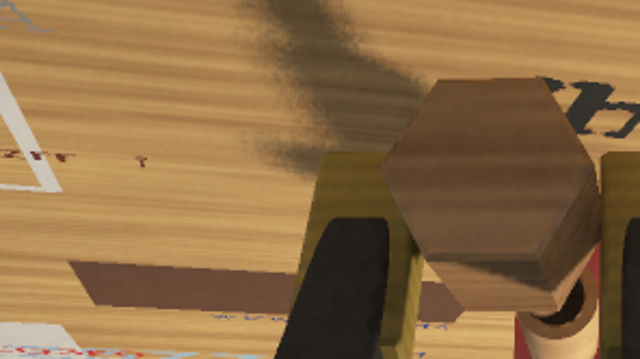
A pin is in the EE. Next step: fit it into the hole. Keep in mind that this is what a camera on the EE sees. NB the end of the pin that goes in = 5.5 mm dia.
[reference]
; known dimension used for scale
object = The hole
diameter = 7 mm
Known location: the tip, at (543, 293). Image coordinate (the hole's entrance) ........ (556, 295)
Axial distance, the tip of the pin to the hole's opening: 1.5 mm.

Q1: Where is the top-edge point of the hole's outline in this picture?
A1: (556, 266)

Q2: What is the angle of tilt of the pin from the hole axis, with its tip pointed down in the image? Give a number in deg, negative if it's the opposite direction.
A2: 0

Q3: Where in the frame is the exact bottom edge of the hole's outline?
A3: (555, 324)

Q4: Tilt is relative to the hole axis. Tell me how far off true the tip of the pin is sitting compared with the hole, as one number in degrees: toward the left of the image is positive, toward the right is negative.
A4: -3°

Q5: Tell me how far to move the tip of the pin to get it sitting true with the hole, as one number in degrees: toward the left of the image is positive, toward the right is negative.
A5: 3°

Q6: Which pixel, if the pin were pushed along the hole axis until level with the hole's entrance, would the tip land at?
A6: (543, 296)

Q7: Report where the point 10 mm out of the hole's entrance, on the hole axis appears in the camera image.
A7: (553, 277)

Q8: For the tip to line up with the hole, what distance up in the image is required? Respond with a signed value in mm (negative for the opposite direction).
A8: 0

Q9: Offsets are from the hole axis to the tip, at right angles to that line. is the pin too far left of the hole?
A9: yes

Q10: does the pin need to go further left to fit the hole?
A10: no

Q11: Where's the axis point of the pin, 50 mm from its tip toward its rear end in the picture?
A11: (488, 171)

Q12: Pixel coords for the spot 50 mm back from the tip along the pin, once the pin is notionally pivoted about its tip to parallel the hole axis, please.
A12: (516, 167)

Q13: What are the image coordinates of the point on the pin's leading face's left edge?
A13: (520, 293)

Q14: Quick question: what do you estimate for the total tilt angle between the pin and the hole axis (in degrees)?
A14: 3 degrees
